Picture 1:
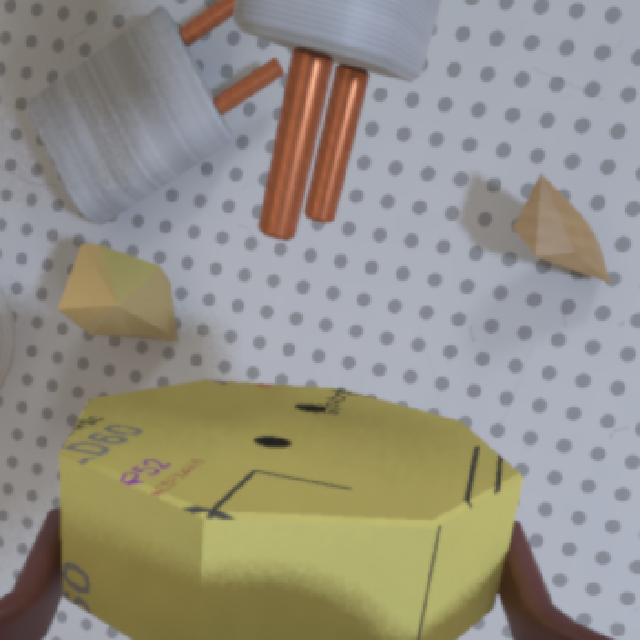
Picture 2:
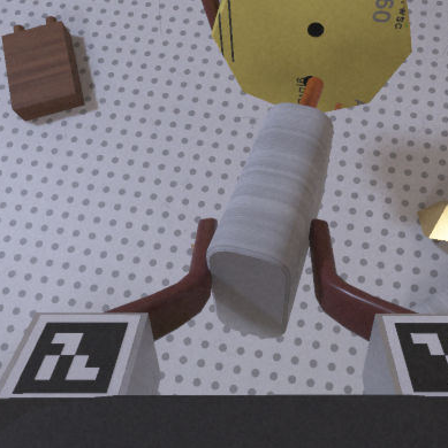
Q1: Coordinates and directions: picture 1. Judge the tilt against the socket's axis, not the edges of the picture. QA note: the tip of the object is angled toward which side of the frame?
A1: Left

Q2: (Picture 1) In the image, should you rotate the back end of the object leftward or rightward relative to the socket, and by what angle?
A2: Leftward, 8°

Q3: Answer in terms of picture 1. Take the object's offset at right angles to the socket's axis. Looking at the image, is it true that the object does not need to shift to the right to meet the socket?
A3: No

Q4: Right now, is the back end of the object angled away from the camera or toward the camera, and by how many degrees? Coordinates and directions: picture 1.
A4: Toward the camera, 7 degrees

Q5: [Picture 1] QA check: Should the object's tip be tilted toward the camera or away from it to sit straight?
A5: The tip should be tilted 7° toward the camera.

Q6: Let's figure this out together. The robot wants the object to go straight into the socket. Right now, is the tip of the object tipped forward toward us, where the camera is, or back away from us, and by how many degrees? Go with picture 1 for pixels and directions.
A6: Back away from us, 7 degrees.

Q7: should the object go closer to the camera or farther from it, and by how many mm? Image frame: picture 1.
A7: farther from the camera, 1.2 mm
